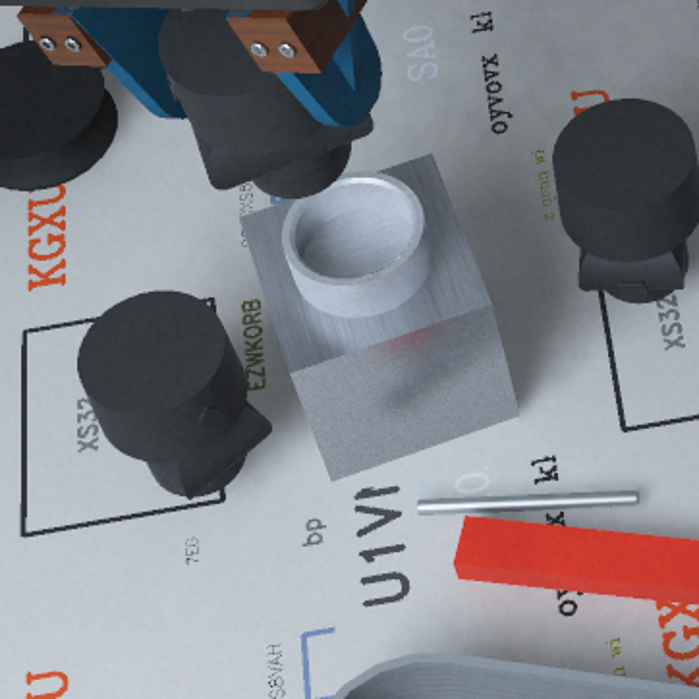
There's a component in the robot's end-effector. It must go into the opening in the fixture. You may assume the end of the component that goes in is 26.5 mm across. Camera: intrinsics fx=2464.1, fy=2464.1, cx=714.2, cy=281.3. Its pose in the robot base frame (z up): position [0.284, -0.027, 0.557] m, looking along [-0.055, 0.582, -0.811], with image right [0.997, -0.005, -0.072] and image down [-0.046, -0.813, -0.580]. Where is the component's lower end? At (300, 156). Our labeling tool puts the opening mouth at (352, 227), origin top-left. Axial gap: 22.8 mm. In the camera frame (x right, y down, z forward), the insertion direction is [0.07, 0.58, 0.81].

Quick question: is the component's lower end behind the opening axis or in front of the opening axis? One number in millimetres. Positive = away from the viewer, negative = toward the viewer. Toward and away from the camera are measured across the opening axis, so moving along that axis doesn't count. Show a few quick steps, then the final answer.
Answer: Tip at (300, 156), opening at (352, 227)
Gap along the axis ≈ 22.8 mm
Pushed straight in, it lands at (319, 212)
Its miss has a component of 24.4 px away from the viewer
Scale that way ≈ 3.07 px/mm
Offset = 24.4 / 3.07 = 7.9 mm
So: 7.9
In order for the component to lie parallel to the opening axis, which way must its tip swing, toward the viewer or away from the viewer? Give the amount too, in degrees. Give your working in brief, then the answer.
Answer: Tip at (300, 156)
30 mm back along its center line: (265, 84)
If it were straight, that would be at (274, 78)
The difference has a component of 3.3 px toward the viewer
At about 3.14 px/mm, that's 3.3 / 3.14 = 1.1 mm
Its back end leans asin(1.1 / 30) = 2° that way, so its tip points away from the viewer
So: toward, 2°
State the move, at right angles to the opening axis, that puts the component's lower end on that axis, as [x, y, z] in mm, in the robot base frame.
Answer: [9.1, -5.3, 0.0]
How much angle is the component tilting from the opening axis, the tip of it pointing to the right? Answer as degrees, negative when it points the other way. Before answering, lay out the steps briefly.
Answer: Tip at (300, 156)
30 mm back along its center line: (265, 84)
If it were straight, that would be at (274, 78)
The difference has a component of 10.6 px to the left
At about 4.27 px/mm, that's 10.6 / 4.27 = 2.5 mm
Its back end leans asin(2.5 / 30) = 5° that way, so its tip points to the right
So: 5
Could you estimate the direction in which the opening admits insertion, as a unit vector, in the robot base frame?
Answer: [0.00, 0.00, -1.00]
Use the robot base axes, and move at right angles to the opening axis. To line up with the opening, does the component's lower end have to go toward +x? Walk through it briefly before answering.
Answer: Move to the right ≈ 6.9 mm, along [0.95, 0.33, 0.00]
Move away from the viewer ≈ -8.0 mm, along [-0.33, 0.95, 0.00]
x: 6.9 × 0.95 + -8.0 × -0.33 = 9.2 mm
So: yes
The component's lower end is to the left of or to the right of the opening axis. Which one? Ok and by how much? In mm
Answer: left, 6.9 mm
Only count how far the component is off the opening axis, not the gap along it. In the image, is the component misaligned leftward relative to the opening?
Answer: Yes
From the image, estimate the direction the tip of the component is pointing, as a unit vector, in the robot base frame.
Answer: [0.07, 0.06, -1.00]
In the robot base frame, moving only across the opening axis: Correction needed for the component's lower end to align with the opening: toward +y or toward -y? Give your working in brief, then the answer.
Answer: Move to the right ≈ 6.9 mm, along [0.95, 0.33, 0.00]
Move away from the viewer ≈ -8.0 mm, along [-0.33, 0.95, 0.00]
y: 6.9 × 0.33 + -8.0 × 0.95 = -5.3 mm
So: -y
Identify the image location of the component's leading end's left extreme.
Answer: (252, 174)
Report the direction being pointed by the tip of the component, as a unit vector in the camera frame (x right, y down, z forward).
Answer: [0.14, 0.53, 0.84]
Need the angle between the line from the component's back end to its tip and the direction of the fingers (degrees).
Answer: 17°
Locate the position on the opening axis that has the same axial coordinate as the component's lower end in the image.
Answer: (335, 171)
